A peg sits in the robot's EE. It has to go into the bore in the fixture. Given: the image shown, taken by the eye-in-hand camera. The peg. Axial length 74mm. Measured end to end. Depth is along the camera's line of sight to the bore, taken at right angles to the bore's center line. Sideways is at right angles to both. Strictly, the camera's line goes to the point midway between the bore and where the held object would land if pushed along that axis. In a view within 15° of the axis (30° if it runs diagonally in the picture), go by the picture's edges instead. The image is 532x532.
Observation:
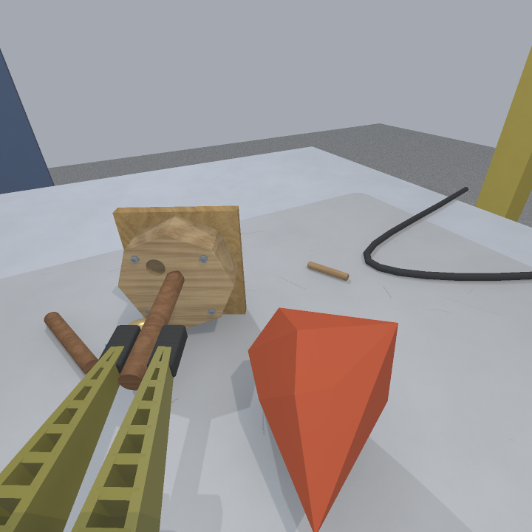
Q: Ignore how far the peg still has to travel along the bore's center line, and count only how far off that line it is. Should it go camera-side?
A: No.

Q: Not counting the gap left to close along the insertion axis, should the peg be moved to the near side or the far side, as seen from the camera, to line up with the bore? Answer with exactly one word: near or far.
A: far
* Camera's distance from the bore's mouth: 20.5 cm
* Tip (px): [178, 272]
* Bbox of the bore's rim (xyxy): [145, 259, 165, 275]
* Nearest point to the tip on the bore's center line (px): [153, 272]
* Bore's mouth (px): [155, 267]
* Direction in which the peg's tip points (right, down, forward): [0.03, -0.57, 0.82]
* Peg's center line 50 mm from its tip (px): [150, 336]

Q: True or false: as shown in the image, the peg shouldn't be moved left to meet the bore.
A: False
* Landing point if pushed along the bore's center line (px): [180, 267]
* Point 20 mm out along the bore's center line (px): [144, 287]
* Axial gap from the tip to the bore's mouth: 0.0048 m
